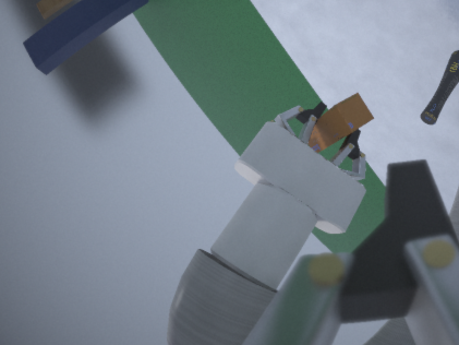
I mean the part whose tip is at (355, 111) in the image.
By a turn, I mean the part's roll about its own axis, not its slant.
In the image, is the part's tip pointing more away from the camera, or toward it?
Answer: toward

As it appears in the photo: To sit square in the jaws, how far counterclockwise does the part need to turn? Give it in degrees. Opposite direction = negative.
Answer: +25.0

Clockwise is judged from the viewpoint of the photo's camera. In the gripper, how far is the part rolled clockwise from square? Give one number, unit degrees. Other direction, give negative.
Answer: +25.0

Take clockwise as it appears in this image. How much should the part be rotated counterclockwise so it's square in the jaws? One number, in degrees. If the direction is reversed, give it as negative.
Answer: +25.0

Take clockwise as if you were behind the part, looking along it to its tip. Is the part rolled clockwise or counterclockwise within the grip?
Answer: counterclockwise
